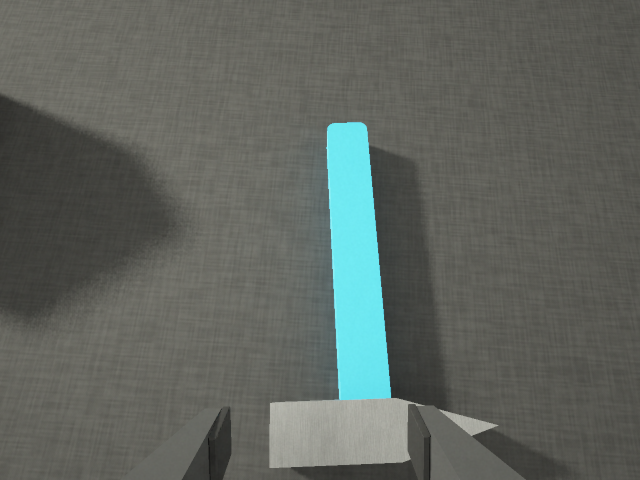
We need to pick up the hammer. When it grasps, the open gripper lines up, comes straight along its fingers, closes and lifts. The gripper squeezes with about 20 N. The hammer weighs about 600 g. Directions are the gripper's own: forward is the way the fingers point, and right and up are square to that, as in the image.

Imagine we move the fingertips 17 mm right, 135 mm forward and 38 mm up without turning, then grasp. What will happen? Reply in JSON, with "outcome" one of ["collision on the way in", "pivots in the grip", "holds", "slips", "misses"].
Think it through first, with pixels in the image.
Open fingertips: [302, 251] and [388, 250]
Their height above the table: 7 mm
Way in: clear.
The fingers overlap it by 19 mm from their tips.
Width at the pads: 26 mm
Once gripped, the pads press on it head-on.
Weight: about 600 g
Center of mass: [358, 410]
That's more twist than the pads can resist.
Answer: {"outcome": "pivots in the grip"}

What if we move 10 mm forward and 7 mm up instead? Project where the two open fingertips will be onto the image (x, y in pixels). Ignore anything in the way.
[237, 392] and [400, 390]

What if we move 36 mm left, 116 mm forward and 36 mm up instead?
[207, 258] and [299, 257]

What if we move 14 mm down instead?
[232, 474] and [407, 471]

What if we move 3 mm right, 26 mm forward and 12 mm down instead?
[255, 421] and [400, 419]

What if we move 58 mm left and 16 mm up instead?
[28, 378] and [207, 376]

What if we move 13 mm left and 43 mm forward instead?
[220, 372] and [352, 370]

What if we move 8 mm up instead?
[230, 402] and [407, 399]
